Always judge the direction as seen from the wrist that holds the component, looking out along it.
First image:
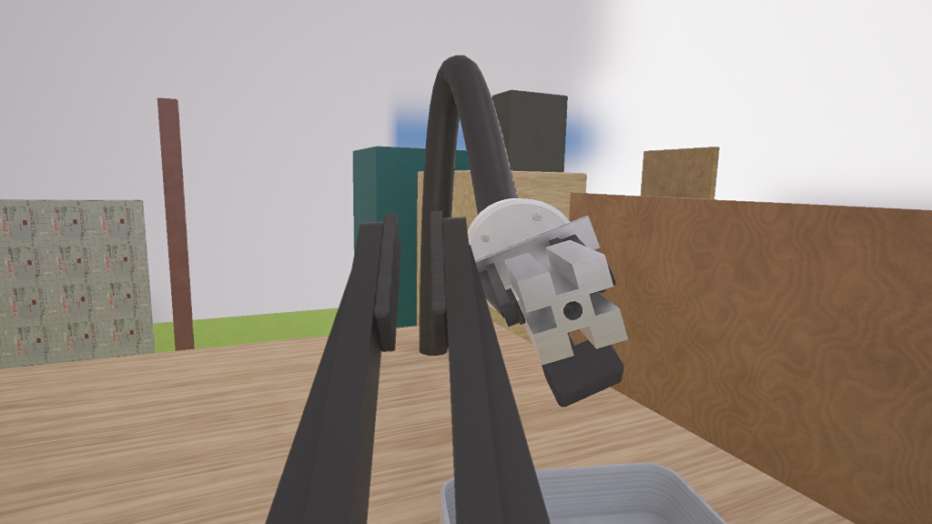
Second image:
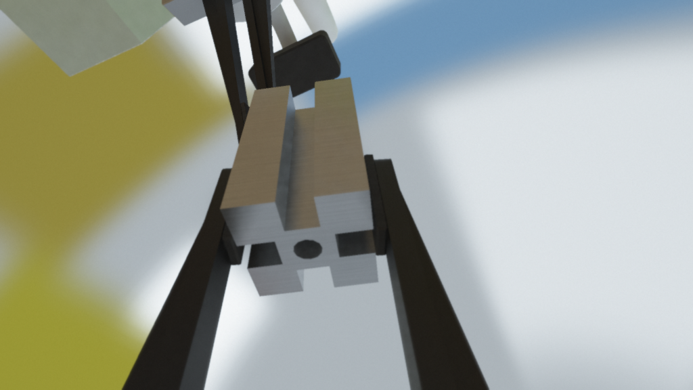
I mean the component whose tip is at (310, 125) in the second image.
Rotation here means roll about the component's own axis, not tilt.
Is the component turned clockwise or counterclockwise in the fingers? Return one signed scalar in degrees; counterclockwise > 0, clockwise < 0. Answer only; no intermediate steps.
5
